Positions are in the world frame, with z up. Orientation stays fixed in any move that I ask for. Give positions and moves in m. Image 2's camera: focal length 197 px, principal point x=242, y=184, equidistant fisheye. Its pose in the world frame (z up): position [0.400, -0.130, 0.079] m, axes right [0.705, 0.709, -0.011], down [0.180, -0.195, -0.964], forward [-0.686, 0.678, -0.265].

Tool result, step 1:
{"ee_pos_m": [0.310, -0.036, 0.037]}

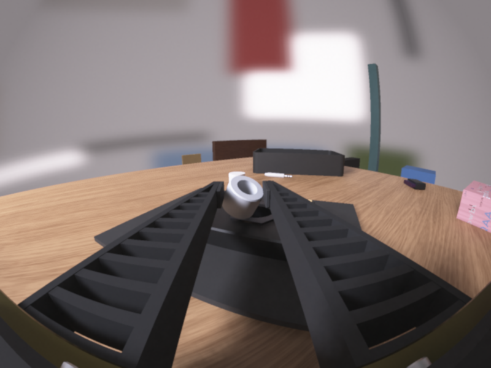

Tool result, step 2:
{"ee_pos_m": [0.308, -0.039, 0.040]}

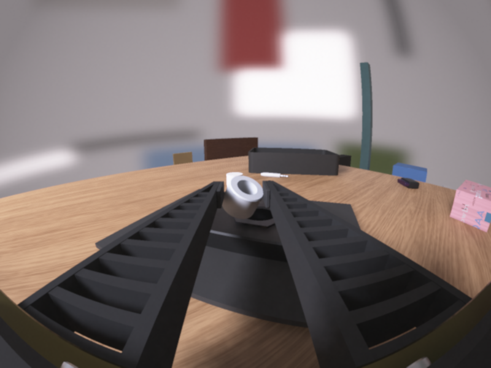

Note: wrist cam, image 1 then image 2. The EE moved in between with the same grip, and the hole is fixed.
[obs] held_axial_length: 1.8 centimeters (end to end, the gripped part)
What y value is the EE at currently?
-0.039 m
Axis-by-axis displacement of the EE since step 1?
[-0.002, -0.003, 0.003]
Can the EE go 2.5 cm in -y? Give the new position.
[0.308, -0.064, 0.040]
